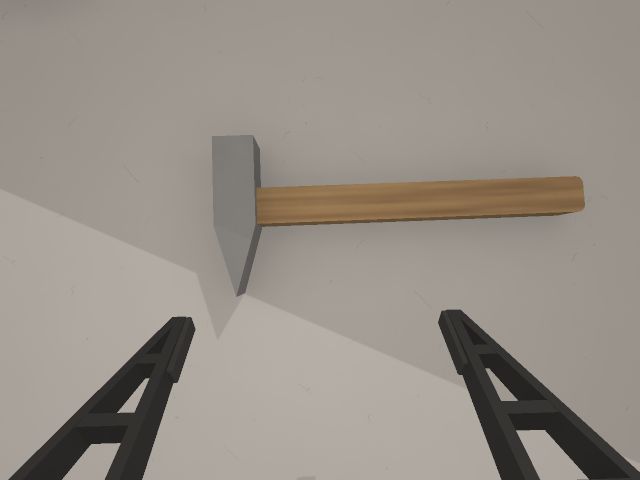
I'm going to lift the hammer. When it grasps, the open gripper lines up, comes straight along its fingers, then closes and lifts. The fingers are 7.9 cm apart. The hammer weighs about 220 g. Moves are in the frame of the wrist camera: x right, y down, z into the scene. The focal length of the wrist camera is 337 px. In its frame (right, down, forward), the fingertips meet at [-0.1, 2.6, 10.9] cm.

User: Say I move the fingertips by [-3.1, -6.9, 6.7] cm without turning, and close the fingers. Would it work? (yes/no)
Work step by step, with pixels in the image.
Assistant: Open fingertips: [182, 158] and [334, 155]
Their height above the table: 0.9 cm
Way in: clear.
The fingers overlap it by 1.7 cm from their tips.
Width at the pads: 2.1 cm
Once gripped, the pads press on it head-on.
Weight: about 220 g
Center of mass: [260, 202]
The pads can hold that.
Answer: yes
